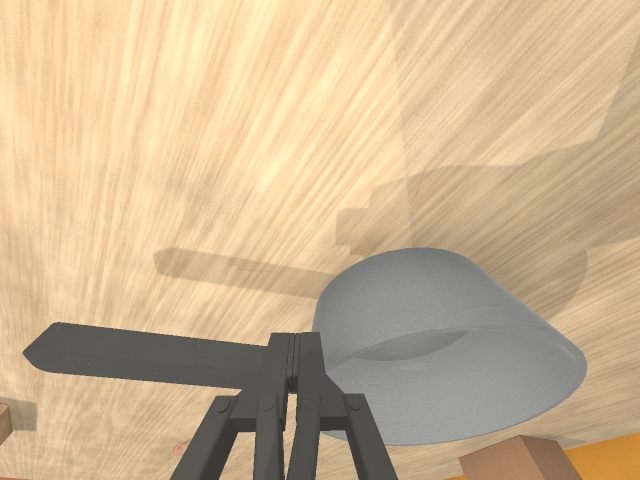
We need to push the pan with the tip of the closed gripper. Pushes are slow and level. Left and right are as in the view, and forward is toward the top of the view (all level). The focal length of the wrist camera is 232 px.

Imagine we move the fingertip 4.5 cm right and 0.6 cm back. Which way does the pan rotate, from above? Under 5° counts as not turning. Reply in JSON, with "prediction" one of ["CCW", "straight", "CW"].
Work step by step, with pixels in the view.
The push goes from [296, 341] to [390, 347].
In the view, it goes mostly right.
The center of mass is at [398, 340]. Projected to the push's height, it's at [414, 392].
The push's line passes above the center of mass.
Pushing right, above the center of mass, turns it clockwise.
Answer: {"prediction": "CW"}

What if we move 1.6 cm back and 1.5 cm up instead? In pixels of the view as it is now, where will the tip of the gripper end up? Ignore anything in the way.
[296, 393]

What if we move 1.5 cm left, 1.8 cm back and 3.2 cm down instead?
[277, 309]

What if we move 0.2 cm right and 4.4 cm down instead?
[304, 274]

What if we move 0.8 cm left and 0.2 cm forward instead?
[278, 339]
